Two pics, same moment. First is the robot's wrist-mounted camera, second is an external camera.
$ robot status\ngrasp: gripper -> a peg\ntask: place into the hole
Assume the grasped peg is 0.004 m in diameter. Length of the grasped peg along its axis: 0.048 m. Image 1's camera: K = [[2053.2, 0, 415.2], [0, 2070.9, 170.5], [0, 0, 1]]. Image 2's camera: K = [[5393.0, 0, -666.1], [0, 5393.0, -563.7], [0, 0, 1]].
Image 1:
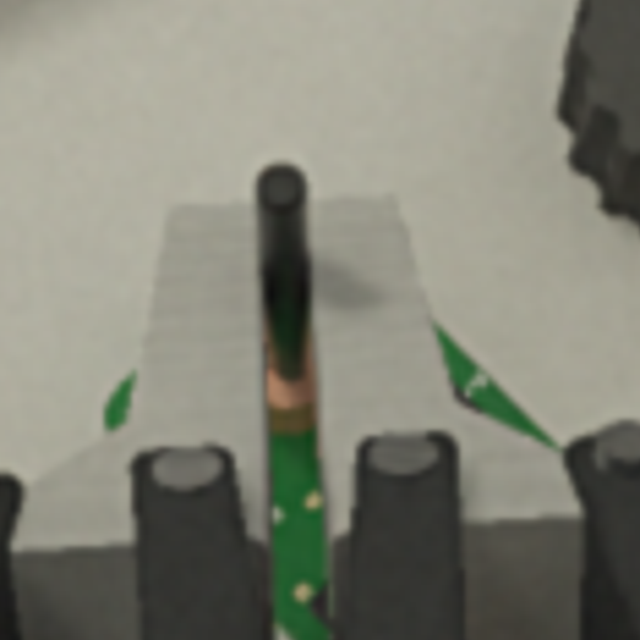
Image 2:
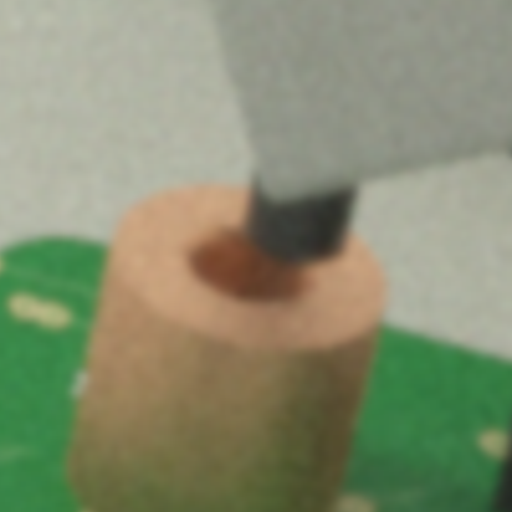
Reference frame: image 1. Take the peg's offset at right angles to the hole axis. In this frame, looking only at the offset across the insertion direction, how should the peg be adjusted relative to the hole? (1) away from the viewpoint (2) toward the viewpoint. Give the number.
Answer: 1
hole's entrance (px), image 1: (286, 353)
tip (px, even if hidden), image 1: (290, 363)
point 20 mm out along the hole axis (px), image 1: (283, 289)
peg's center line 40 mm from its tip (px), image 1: (282, 221)
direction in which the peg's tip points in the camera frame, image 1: [-0.04, 0.36, 0.93]
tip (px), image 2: (291, 245)
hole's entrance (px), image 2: (250, 265)
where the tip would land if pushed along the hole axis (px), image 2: (282, 286)
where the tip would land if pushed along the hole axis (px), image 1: (290, 369)
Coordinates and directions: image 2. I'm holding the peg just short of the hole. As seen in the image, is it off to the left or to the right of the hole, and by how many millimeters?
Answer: To the right, 1.3 mm
